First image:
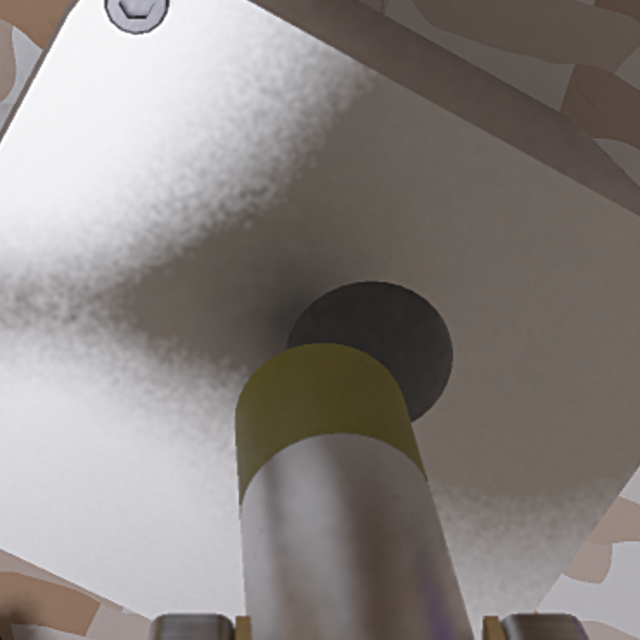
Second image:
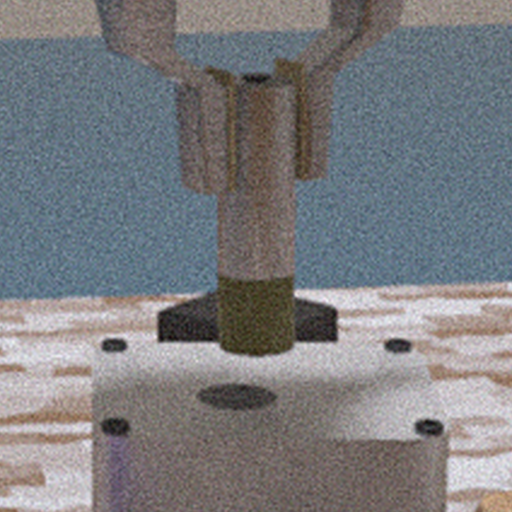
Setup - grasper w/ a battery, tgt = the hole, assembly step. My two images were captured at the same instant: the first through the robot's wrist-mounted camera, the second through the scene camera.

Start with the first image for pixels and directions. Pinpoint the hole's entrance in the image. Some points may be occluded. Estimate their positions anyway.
(368, 359)

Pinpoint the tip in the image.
(319, 418)

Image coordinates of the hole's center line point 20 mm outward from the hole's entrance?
(392, 444)

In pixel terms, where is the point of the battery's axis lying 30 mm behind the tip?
(349, 589)

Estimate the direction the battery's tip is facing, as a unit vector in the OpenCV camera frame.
[0.00, -0.33, 0.94]

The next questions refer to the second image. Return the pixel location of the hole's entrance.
(236, 396)

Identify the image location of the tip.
(256, 347)

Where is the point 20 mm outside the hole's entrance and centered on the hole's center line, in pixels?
(237, 317)

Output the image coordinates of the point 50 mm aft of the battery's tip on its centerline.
(256, 143)

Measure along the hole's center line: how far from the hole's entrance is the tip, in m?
0.0110 m

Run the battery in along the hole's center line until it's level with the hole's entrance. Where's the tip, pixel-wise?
(255, 390)

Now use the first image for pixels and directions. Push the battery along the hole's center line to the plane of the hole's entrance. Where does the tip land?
(311, 374)

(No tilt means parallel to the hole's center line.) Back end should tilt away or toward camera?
toward

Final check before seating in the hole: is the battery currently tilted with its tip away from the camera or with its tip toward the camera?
It is tilted with its tip 1.8° toward the camera.
